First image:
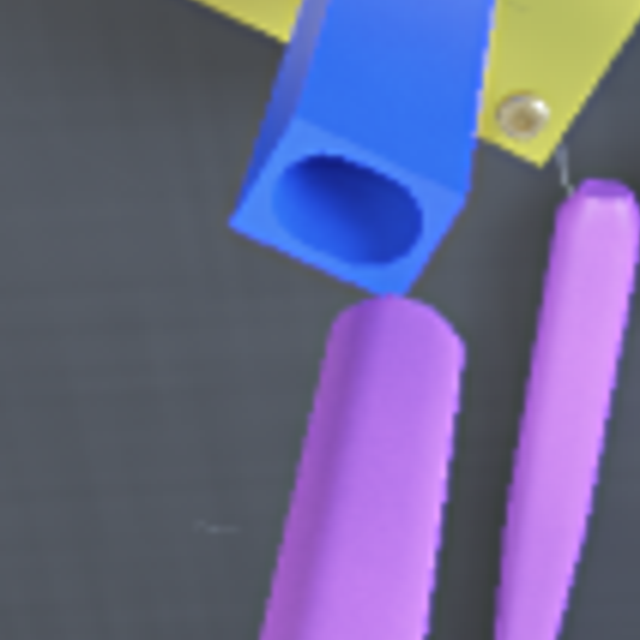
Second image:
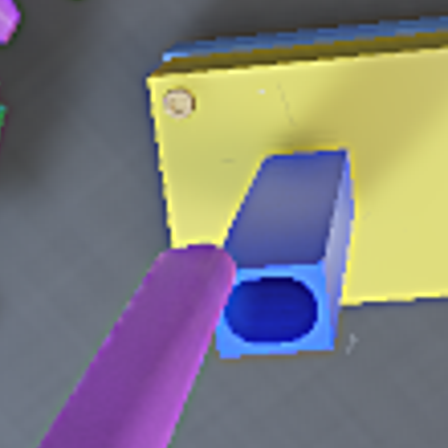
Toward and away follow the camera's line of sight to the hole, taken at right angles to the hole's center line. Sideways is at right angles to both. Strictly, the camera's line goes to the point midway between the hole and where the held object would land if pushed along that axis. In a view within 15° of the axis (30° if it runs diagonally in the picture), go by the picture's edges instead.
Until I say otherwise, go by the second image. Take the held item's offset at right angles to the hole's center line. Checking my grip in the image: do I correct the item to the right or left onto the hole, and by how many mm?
Right, 11.7 mm
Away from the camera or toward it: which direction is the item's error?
Toward the camera.
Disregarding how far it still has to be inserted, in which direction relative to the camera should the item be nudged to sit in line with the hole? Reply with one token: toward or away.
away
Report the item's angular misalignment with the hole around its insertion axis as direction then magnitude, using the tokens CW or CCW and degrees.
CCW 7
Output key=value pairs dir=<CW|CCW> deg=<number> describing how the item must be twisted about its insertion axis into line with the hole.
dir=CW deg=7
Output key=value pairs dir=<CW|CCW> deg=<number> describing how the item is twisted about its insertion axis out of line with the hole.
dir=CCW deg=7
